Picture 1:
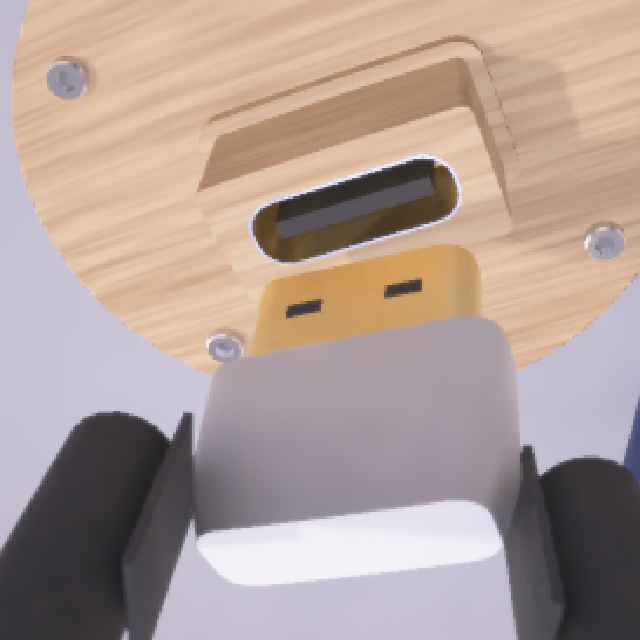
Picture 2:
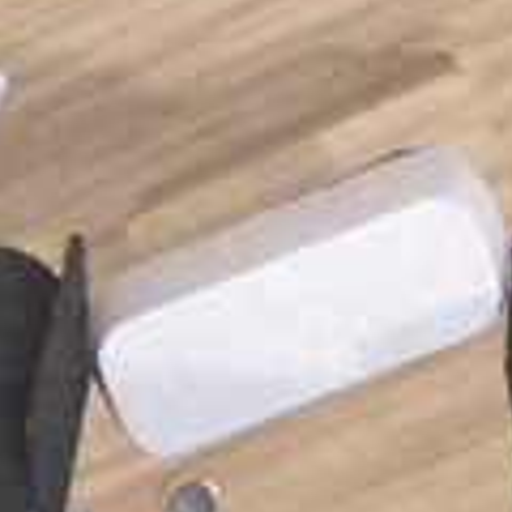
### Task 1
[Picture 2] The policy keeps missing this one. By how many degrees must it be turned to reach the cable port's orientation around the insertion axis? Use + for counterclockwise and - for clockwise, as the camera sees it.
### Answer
2.7°
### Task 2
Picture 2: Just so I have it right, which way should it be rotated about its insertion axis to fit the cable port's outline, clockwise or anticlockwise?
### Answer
Anticlockwise
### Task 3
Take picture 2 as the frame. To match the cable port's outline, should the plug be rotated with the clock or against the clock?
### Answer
against
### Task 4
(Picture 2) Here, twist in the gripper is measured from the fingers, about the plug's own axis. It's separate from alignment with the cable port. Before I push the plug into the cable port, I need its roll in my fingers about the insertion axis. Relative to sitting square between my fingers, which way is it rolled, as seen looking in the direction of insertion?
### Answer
Counterclockwise
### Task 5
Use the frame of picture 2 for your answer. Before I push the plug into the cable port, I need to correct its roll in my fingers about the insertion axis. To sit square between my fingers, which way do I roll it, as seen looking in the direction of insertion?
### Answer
Clockwise
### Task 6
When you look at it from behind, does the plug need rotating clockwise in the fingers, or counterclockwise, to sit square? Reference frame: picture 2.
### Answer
clockwise
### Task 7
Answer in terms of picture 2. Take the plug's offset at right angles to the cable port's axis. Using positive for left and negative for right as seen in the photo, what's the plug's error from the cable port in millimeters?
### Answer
+2.3 mm
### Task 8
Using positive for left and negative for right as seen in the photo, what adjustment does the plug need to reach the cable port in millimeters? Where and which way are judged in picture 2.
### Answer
-2.3 mm
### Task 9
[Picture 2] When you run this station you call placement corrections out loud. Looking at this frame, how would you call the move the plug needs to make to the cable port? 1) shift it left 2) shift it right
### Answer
2
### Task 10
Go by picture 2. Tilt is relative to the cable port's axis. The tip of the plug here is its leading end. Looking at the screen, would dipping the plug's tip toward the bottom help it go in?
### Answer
No
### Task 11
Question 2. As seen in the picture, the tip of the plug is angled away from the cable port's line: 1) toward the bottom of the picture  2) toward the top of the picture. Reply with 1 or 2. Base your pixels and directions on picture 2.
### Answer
1
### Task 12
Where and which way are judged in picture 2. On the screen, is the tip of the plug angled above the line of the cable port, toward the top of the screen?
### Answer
No
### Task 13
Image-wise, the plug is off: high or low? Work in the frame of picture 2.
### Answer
High
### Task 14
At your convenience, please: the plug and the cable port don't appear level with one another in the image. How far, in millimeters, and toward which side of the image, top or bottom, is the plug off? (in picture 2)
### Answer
Toward the top, 1.8 mm
